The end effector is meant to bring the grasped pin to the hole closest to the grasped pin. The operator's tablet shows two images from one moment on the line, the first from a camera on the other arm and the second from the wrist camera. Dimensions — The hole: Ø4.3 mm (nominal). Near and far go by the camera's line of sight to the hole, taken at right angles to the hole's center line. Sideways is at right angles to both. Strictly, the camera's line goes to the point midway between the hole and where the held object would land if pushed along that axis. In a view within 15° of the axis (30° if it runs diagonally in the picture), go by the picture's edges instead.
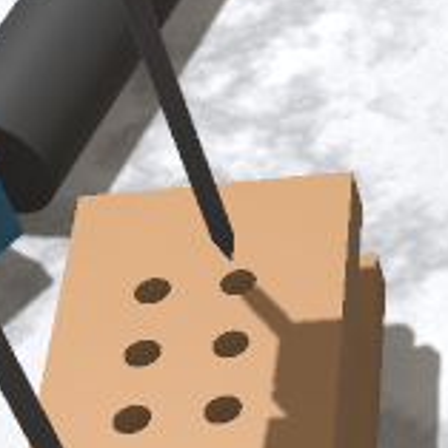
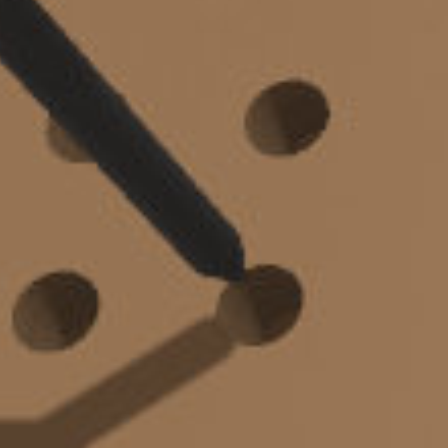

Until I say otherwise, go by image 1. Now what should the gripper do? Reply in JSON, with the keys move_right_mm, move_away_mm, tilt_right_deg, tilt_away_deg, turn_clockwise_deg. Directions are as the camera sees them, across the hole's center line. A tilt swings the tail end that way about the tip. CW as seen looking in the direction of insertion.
{"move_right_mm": -0.2, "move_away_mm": -0.2, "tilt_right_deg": 0, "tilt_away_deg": 0, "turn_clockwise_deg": 0}
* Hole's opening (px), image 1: (238, 282)
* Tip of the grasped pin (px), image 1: (231, 259)
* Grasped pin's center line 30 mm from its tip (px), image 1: (160, 69)
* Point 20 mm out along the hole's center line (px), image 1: (193, 162)
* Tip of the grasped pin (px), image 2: (241, 280)
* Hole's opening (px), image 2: (259, 305)
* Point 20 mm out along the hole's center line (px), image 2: (117, 147)
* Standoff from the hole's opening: 0.37 cm
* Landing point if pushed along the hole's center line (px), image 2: (265, 306)
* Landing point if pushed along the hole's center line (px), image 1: (239, 280)
